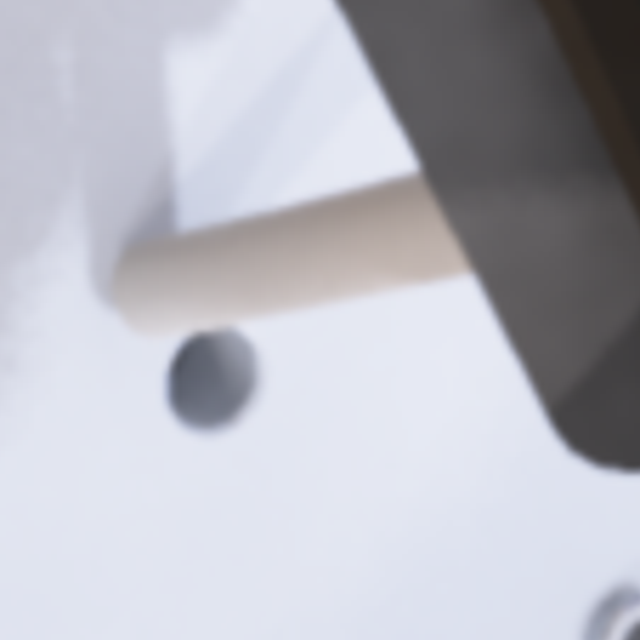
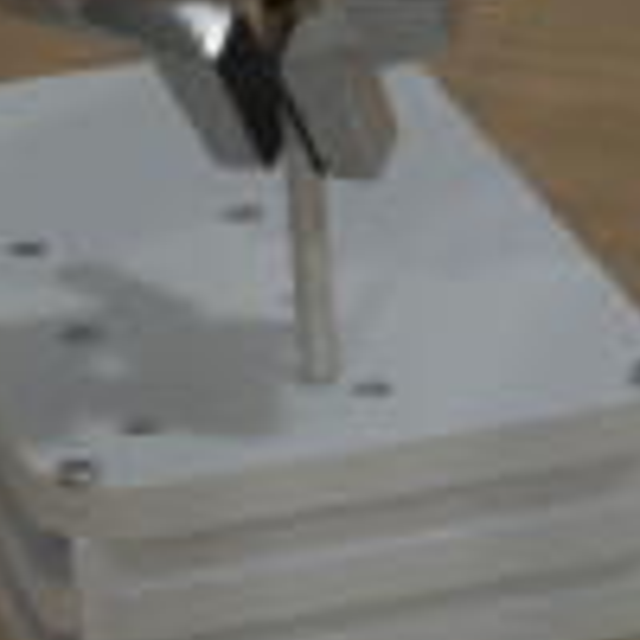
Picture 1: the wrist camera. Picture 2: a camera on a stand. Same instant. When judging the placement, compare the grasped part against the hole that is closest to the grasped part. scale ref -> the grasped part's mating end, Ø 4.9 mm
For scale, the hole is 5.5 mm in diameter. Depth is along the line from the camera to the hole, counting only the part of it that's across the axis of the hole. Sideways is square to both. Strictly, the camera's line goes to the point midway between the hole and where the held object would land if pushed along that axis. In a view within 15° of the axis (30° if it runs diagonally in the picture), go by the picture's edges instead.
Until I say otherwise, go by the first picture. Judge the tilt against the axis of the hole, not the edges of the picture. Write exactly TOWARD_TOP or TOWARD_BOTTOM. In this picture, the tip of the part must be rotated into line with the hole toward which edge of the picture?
TOWARD_TOP

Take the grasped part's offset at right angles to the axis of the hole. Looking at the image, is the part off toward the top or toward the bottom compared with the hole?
It's off toward the top of the image.

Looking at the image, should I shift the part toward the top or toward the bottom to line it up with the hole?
Shift it toward the bottom of the image.

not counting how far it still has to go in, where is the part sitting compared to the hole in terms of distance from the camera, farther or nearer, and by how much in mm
nearer, 6.5 mm

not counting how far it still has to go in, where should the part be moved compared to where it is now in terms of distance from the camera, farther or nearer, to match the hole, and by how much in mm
farther, 6.5 mm

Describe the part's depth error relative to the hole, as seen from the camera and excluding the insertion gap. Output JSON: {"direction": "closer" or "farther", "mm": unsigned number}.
{"direction": "closer", "mm": 6.5}
